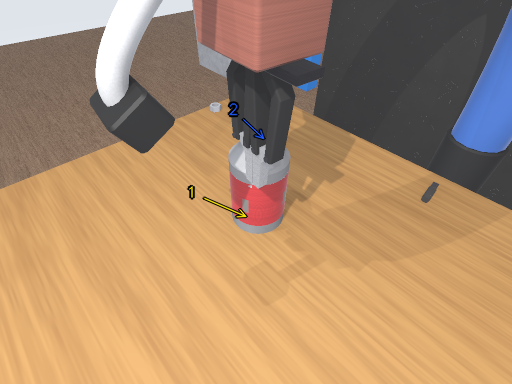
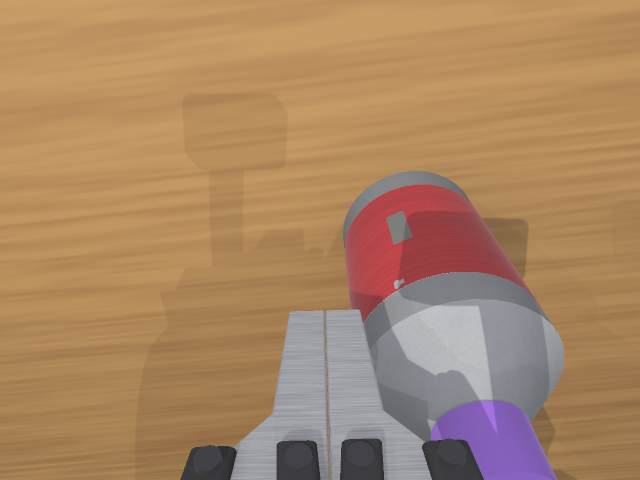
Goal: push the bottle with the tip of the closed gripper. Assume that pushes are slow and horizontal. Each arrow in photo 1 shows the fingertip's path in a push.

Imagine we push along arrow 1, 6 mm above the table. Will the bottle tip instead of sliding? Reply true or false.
false
